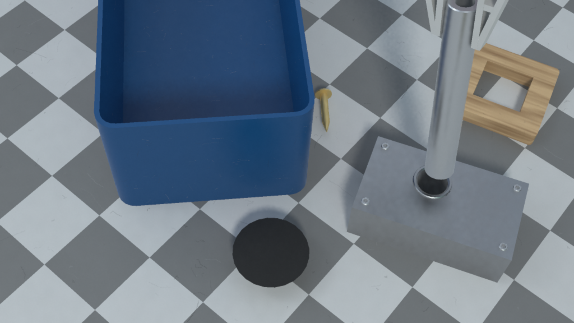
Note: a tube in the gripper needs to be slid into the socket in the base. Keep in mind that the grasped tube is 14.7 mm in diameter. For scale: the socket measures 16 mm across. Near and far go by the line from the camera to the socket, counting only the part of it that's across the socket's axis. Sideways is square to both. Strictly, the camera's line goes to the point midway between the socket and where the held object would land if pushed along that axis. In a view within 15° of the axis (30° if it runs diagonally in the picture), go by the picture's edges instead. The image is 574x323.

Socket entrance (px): (432, 180)
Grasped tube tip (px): (439, 168)
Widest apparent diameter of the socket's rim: 31 px
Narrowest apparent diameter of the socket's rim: 25 px
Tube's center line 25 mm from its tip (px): (444, 133)
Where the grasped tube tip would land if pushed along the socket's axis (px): (434, 181)
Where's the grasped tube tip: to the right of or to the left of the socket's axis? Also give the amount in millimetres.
Right, 0.9 mm
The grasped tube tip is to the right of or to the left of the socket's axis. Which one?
Right
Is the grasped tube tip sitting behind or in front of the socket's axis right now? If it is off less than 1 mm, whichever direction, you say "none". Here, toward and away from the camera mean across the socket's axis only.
none
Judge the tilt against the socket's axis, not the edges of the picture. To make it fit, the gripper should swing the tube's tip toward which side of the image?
Left
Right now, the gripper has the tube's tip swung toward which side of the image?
Right
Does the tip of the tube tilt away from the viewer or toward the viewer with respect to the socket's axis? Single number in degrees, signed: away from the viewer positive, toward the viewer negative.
-9
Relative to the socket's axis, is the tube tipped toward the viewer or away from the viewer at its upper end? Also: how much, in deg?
Away, 9°
